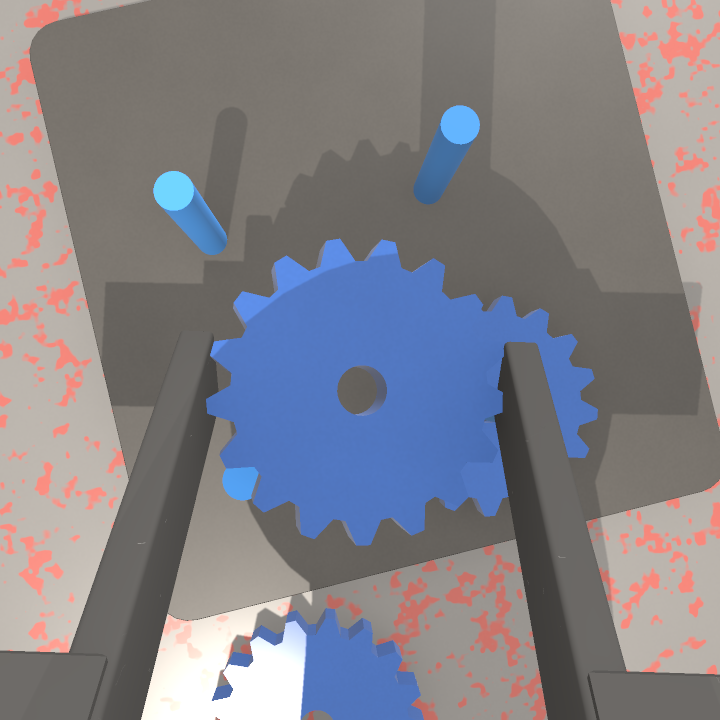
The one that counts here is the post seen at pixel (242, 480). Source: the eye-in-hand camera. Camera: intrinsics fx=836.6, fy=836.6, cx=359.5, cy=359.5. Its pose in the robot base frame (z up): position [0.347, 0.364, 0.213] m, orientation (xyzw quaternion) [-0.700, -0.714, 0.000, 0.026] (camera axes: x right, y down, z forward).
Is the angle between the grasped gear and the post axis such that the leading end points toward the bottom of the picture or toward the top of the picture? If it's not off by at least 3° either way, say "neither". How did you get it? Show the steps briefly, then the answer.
Leading end at (353, 390)
10 mm back along its center line: (362, 390)
If it were straight, that would be at (355, 390)
The difference has a component of 0.2 px toward the top of the picture
At about 5.93 px/mm, that's 0.2 / 5.93 = 0.0 mm
Its back end leans asin(0.0 / 10) = 0° that way
=> neither
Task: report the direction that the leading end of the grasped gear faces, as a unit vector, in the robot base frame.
[0.01, -0.12, -0.99]
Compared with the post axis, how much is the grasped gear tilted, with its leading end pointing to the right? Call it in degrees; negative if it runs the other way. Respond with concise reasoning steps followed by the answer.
Leading end at (353, 390)
10 mm back along its center line: (362, 390)
If it were straight, that would be at (355, 390)
The difference has a component of 7.3 px to the right
At about 5.92 px/mm, that's 7.3 / 5.92 = 1.2 mm
Its back end leans asin(1.2 / 10) = 7° that way, so its leading end points to the left
=> -7
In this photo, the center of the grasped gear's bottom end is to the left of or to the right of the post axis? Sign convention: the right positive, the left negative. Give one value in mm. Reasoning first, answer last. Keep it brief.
Leading end at (353, 390), post at (242, 480)
Gap along the axis ≈ 3.3 mm
Pushed straight on, it lands at (353, 390)
Its miss has a component of 110.1 px to the right
Scale that way ≈ 5.45 px/mm
Offset = 110.1 / 5.45 = 20.2 mm
=> +20.2
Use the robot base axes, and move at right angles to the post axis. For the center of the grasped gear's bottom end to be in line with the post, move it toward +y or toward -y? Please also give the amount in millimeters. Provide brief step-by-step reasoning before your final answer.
Move to the right ≈ -20.2 mm, along [-0.02, 1.00, 0.00]
Move toward the bottom of the picture ≈ 16.4 mm, along [1.00, 0.02, 0.00]
y: -20.2 × 1.0 + 16.4 × 0.02 = -19.9 mm
=> 19.9 mm -y
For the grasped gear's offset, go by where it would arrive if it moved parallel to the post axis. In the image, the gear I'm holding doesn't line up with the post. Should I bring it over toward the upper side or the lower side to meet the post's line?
lower
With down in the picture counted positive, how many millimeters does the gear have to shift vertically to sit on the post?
16.4 mm
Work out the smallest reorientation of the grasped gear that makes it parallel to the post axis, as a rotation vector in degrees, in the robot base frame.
[7, 0, 0]
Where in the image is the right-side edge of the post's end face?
(262, 480)
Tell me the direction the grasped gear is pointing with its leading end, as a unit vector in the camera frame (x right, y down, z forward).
[-0.16, 0.04, 0.99]
